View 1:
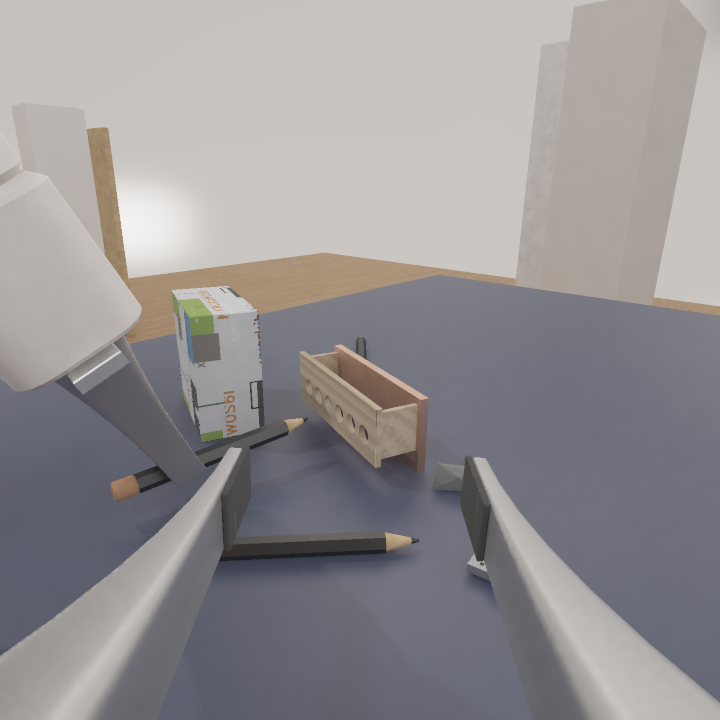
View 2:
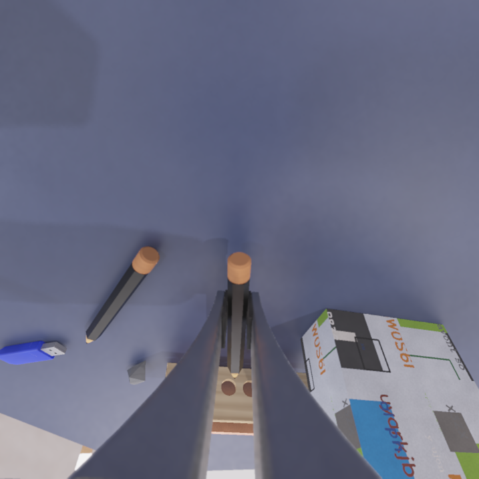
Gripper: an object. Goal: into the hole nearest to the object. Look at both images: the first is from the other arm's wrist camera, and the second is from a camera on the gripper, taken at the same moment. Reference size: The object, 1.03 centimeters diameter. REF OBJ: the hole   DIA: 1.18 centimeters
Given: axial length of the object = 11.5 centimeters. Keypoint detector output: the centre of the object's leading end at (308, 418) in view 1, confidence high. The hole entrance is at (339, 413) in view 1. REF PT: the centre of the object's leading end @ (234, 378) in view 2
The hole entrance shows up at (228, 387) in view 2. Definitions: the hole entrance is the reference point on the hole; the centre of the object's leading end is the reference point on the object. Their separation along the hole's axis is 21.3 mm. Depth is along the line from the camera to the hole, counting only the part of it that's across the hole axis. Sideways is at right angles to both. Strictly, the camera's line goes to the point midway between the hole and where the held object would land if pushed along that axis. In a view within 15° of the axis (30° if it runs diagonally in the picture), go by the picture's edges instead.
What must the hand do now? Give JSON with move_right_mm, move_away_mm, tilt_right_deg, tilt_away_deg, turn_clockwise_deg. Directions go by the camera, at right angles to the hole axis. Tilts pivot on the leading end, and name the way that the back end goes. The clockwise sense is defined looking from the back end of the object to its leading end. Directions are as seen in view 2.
{"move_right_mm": -0.7, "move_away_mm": 0.8, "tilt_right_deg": 11, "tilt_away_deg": 1, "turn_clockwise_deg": 0}
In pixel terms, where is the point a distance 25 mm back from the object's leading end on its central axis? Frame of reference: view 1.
(272, 431)
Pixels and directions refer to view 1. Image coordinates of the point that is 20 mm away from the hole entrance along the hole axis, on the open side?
(310, 419)
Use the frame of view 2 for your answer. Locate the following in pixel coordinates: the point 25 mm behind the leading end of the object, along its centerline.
(235, 360)
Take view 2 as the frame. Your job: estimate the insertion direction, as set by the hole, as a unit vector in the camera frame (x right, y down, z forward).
[-0.20, 0.70, 0.69]
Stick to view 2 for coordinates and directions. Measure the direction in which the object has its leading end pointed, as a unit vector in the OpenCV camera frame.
[-0.03, 0.76, 0.65]
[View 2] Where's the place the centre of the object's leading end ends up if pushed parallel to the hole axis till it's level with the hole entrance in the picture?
(229, 388)
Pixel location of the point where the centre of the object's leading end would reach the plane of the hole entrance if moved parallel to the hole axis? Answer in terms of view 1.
(338, 411)
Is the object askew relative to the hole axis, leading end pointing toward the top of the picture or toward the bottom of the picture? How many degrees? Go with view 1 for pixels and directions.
8° up
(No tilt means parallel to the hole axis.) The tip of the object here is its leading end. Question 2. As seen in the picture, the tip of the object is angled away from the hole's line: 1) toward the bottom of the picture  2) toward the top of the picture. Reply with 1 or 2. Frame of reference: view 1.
2
